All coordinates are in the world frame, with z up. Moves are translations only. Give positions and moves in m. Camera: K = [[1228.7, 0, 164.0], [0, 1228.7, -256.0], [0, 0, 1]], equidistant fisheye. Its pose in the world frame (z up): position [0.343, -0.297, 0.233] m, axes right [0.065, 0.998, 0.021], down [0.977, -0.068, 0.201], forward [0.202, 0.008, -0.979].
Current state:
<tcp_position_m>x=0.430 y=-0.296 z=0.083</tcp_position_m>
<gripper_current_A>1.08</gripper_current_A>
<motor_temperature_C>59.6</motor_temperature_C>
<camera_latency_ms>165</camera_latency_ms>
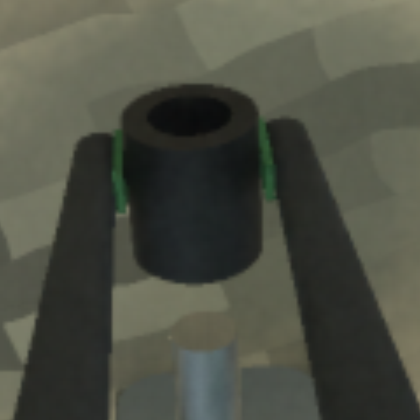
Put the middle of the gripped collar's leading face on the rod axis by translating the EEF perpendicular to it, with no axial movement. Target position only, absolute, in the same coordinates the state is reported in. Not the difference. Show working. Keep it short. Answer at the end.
Now at x=0.430 y=-0.296 z=0.083
Move by x=0.000 y=0.000 z=-0.001
x: 0.430 + 0.000 = 0.430
y: -0.296 + 0.000 = -0.296
z: 0.083 - 0.001 = 0.082
Answer: x=0.430 y=-0.296 z=0.082

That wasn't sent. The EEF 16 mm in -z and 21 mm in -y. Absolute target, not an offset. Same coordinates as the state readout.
x=0.430 y=-0.317 z=0.067
